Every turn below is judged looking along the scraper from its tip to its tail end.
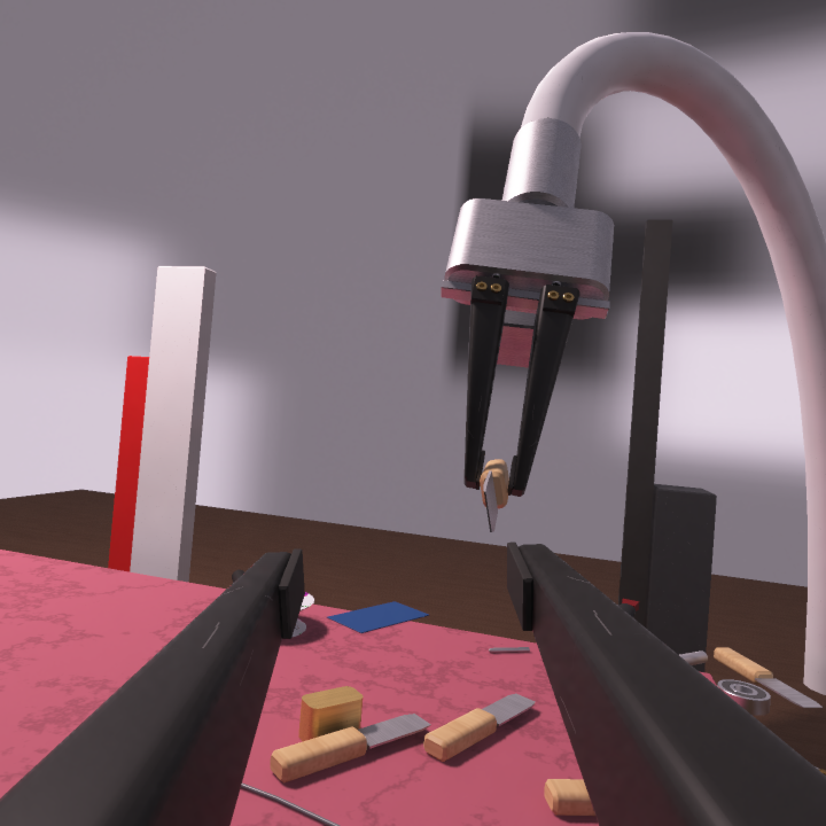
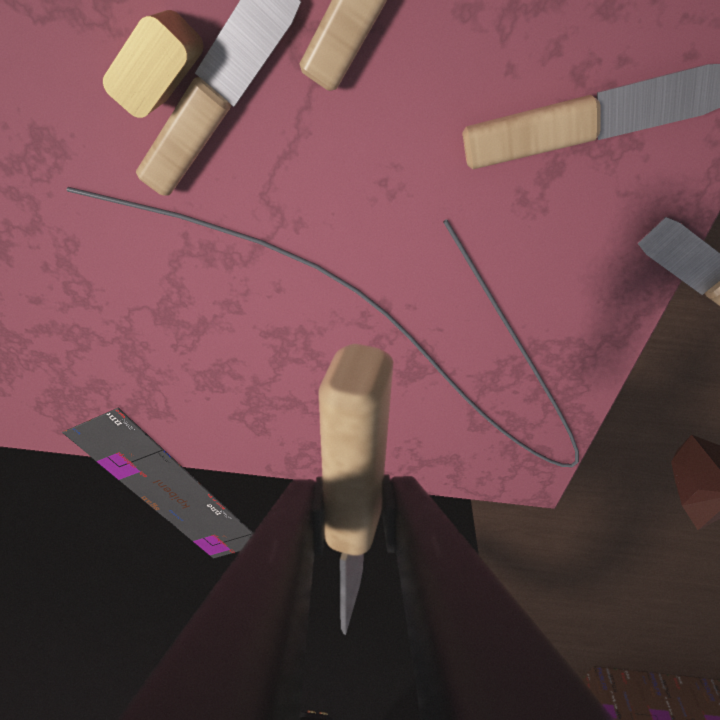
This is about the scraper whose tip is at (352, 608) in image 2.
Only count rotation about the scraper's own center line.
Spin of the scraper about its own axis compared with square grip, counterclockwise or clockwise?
counterclockwise

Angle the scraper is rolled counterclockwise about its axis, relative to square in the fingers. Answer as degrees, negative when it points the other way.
17.6
